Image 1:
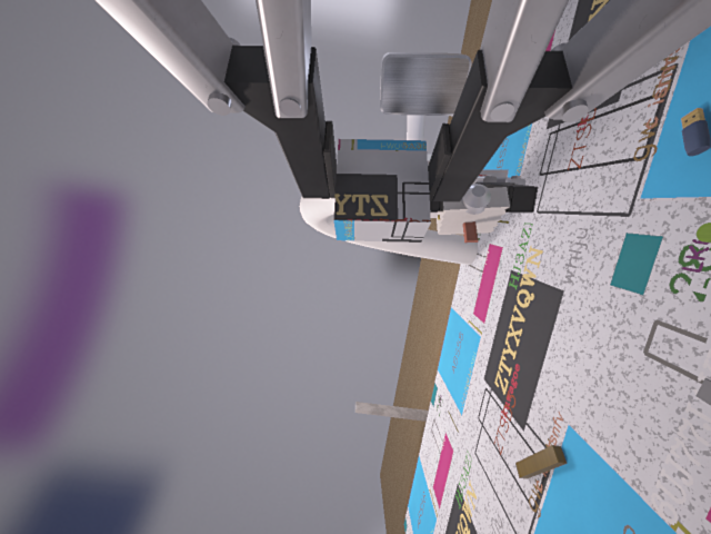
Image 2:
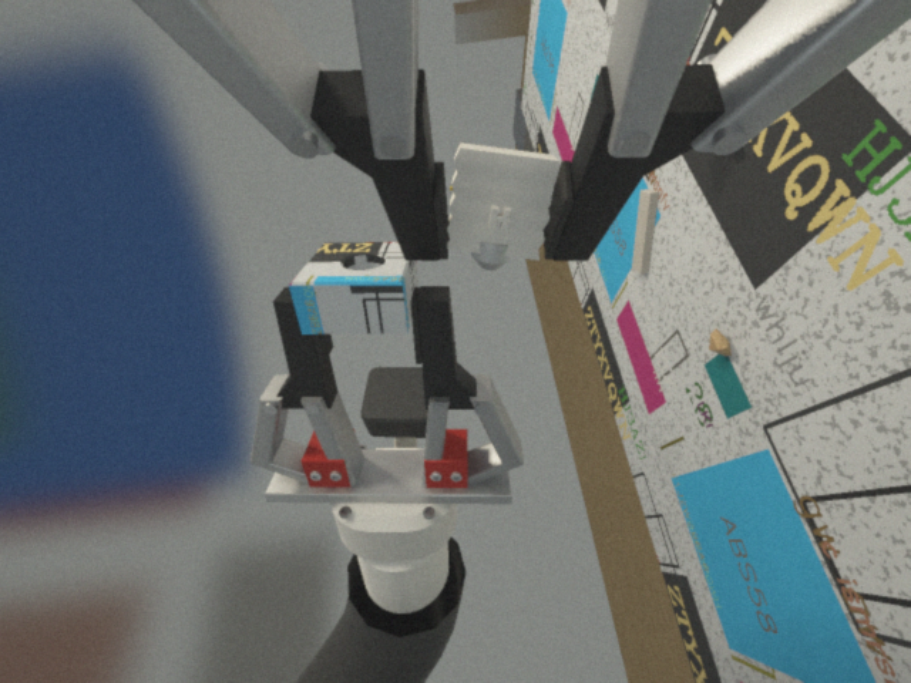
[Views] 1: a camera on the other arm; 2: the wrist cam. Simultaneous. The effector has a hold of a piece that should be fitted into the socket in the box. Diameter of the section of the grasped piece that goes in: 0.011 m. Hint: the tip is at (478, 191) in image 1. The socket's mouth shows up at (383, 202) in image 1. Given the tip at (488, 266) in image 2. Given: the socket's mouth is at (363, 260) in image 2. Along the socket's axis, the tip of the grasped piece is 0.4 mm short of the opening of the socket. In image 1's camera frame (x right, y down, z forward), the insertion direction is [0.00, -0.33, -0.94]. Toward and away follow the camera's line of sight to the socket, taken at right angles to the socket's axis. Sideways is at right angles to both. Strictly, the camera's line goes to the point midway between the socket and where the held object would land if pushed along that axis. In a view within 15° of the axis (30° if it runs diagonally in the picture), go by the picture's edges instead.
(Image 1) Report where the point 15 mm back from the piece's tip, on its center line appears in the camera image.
(470, 210)
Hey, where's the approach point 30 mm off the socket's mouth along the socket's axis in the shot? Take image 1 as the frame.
(378, 235)
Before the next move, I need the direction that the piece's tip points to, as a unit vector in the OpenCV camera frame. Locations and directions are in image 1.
[-0.13, -0.33, -0.94]
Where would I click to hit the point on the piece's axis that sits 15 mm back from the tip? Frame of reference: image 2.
(498, 213)
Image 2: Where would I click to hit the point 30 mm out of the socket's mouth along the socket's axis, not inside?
(347, 148)
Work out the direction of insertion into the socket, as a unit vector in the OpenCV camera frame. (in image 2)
[0.01, 0.83, 0.56]
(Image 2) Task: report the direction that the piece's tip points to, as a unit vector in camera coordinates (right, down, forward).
[-0.11, 0.82, 0.55]
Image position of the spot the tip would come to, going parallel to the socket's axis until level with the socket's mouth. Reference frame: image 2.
(488, 268)
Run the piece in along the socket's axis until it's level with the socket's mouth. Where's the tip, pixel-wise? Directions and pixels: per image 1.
(478, 190)
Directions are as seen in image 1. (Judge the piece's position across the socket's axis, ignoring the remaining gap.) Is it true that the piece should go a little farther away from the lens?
No
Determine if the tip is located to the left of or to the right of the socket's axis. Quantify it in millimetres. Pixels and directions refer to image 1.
31.3 mm right
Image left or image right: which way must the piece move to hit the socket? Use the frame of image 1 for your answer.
Image left
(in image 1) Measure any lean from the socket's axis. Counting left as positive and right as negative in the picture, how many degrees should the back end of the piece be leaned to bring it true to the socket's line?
7°
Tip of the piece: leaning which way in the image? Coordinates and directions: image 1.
Left
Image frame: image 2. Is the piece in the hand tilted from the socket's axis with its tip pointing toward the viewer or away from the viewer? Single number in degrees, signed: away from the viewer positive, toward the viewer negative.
1
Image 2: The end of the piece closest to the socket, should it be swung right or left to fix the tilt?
It should be swung right.
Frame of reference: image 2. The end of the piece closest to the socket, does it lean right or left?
It leans left.
